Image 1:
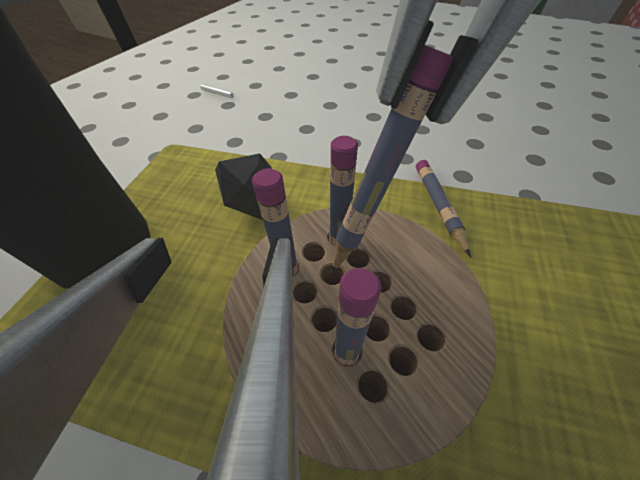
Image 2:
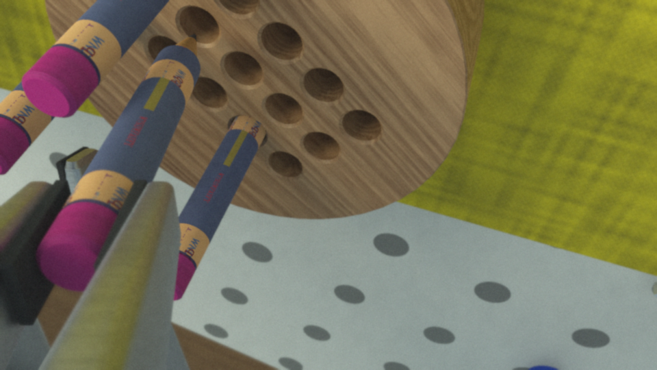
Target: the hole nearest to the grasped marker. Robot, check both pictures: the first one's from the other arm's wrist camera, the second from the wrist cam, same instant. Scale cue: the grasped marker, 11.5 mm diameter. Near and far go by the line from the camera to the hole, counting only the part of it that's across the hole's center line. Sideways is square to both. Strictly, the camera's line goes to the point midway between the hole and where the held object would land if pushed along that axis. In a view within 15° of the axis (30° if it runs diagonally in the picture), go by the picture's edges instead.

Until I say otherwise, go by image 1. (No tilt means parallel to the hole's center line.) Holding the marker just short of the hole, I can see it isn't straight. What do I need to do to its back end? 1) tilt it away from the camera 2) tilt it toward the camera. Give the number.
2
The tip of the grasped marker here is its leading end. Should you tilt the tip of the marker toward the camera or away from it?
away
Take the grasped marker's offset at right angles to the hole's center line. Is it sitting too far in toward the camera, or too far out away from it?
Too far in toward the camera
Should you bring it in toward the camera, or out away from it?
Out away from it
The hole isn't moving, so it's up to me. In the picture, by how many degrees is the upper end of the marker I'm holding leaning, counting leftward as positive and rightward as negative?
-16.7°
